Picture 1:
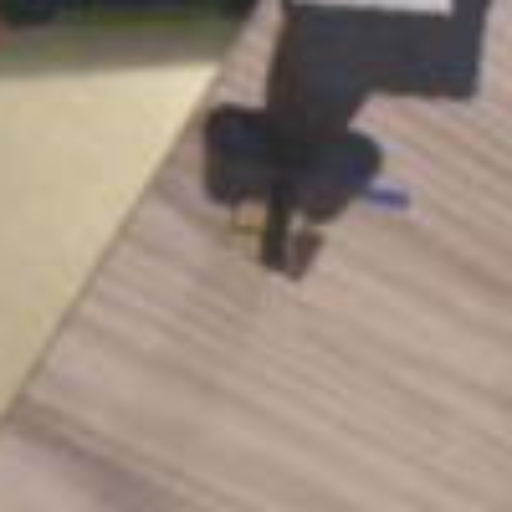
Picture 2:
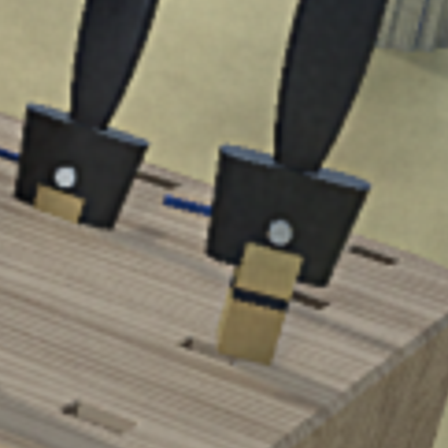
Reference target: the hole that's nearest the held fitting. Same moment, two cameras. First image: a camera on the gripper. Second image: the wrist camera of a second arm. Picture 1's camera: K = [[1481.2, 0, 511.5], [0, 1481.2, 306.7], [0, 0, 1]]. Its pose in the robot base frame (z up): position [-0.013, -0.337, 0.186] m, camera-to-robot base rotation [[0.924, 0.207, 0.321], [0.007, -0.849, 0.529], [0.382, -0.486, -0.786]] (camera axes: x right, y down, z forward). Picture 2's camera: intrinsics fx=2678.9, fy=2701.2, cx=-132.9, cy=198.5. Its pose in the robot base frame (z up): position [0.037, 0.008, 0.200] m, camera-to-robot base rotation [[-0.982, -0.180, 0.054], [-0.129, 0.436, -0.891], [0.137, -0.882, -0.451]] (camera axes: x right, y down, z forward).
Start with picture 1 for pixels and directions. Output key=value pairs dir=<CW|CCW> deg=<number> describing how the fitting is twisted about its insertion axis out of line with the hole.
dir=CCW deg=19

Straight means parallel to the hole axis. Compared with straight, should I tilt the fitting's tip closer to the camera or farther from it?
Farther from the camera.

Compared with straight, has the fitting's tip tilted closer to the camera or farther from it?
Closer to the camera.
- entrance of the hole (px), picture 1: [286, 245]
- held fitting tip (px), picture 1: [257, 232]
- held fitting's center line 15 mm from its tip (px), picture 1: [282, 172]
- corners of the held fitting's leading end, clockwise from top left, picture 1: [232, 199], [290, 211], [282, 264], [224, 253]
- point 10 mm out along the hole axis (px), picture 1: [301, 211]
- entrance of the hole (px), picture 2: [212, 349]
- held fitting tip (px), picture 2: [242, 351]
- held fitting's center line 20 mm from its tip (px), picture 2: [292, 177]
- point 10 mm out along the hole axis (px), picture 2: [237, 263]
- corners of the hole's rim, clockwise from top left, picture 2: [177, 344], [194, 335], [246, 354], [230, 364]
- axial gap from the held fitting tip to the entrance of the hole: 0.9 mm
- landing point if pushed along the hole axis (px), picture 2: [240, 358]
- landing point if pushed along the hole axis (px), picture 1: [256, 234]
